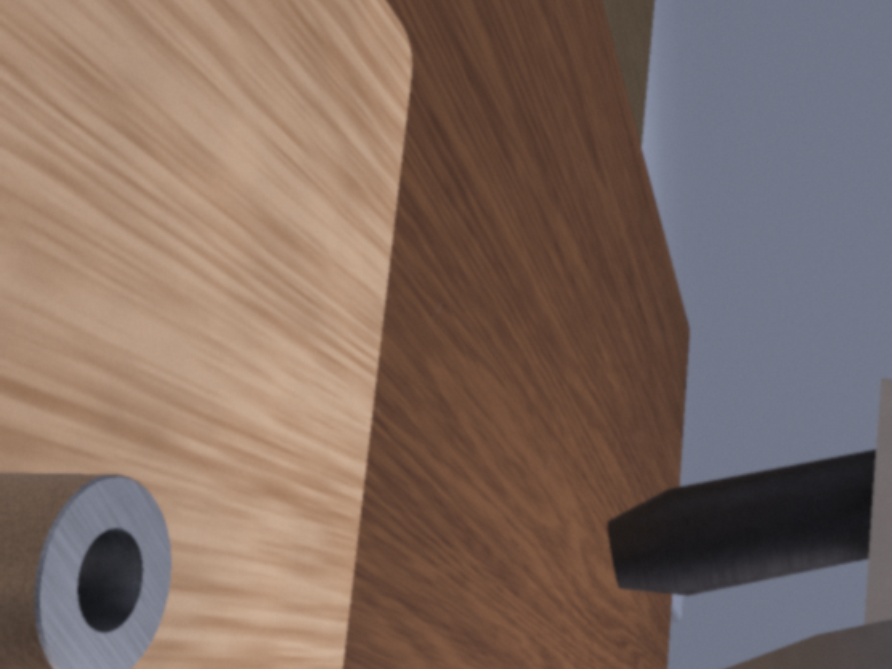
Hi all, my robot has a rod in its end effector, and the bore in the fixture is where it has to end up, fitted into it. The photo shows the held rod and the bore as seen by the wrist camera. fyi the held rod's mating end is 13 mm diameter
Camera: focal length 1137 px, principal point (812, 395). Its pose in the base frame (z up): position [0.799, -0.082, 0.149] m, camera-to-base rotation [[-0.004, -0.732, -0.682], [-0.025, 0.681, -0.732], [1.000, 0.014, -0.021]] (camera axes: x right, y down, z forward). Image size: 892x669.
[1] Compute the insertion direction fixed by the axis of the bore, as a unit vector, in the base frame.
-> [0.00, 0.00, -1.00]

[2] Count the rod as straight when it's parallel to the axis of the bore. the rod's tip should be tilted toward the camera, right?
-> no

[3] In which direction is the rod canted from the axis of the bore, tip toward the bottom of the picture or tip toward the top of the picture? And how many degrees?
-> 12 deg down

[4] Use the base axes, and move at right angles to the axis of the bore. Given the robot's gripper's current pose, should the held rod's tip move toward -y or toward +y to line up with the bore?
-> -y

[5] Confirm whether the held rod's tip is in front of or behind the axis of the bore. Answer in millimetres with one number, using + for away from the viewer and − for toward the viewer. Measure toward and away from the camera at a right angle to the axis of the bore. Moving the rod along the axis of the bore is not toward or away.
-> -9.1

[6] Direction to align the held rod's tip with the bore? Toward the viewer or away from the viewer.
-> away

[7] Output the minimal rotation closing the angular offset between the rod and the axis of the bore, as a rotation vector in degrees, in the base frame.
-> [-14, -2, 0]

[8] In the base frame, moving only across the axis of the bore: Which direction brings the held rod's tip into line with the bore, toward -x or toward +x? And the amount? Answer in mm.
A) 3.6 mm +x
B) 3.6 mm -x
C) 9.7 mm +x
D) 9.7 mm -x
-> D
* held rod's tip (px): (613, 554)
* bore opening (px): (111, 580)
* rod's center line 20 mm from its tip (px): (777, 522)
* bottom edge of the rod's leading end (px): (619, 588)
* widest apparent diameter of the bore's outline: 105 px
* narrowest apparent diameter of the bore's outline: 64 px
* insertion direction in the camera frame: [-1.00, -0.01, 0.02]
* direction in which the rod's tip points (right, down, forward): [-0.98, 0.18, -0.13]
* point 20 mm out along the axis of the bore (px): (266, 582)
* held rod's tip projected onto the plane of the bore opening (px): (68, 545)
